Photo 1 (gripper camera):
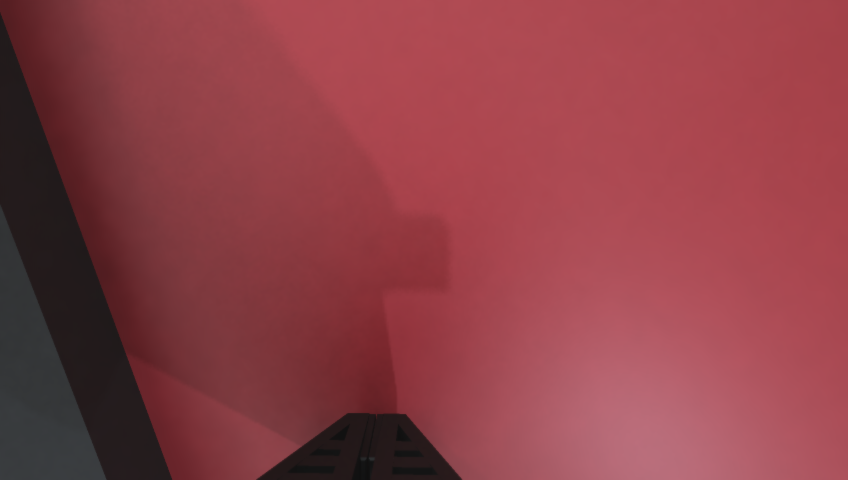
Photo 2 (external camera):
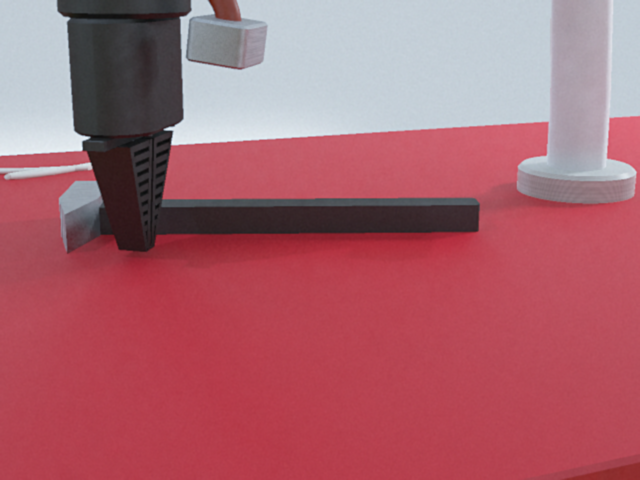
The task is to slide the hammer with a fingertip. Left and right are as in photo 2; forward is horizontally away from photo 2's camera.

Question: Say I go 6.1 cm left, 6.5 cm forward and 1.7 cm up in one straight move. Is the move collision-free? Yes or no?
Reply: No
